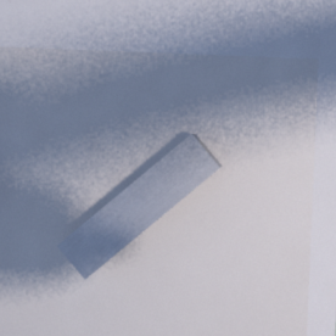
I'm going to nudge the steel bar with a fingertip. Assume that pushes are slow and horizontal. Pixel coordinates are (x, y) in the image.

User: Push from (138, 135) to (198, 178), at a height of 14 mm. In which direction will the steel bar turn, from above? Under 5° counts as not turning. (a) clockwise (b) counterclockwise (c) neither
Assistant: a
